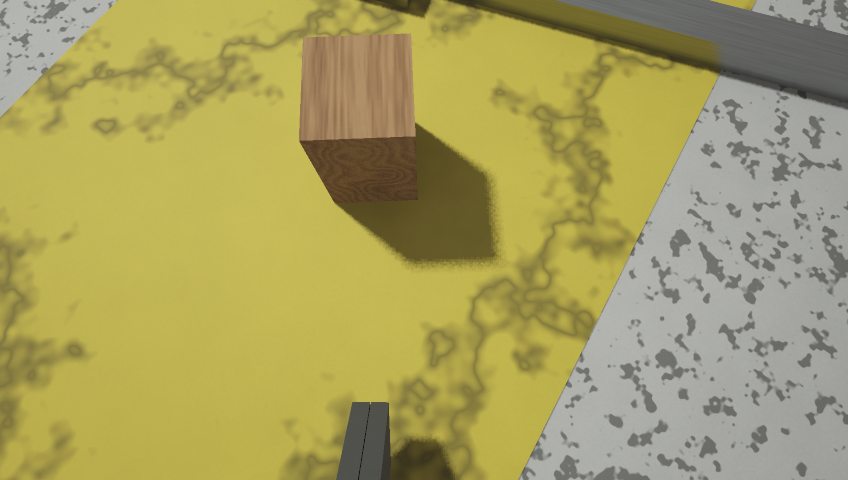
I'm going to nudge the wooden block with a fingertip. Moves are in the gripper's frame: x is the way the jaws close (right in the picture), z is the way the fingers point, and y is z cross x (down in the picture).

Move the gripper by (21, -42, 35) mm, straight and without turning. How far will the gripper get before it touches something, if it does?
All the way
